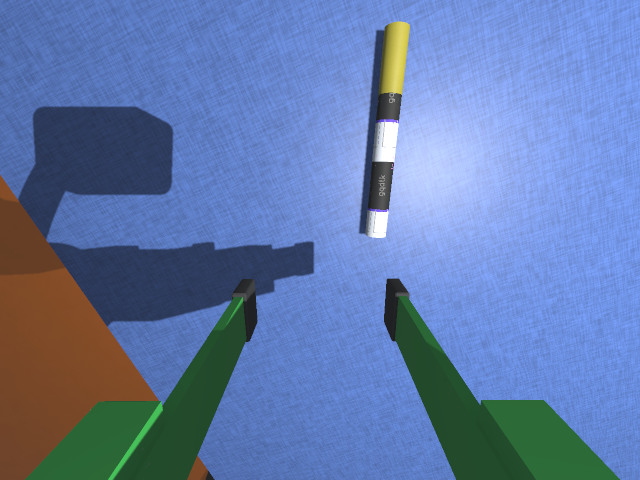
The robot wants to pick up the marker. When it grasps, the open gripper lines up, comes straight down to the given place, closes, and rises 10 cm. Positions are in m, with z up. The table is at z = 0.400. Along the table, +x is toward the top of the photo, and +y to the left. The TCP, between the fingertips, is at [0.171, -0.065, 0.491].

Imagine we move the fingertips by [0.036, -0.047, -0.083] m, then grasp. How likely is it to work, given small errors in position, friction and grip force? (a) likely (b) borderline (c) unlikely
b

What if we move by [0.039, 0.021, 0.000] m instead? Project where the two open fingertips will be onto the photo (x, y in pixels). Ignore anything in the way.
[205, 225] and [344, 224]

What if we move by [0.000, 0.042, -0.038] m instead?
[204, 272] and [305, 271]

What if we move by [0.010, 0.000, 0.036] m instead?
[231, 324] and [410, 323]

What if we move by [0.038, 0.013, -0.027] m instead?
[239, 217] and [354, 217]

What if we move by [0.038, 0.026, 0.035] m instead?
[148, 250] and [339, 249]

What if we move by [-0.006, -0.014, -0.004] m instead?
[285, 306] and [408, 306]

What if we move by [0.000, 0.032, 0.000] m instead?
[193, 301] and [322, 300]

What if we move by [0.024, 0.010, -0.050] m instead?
[257, 230] and [355, 230]
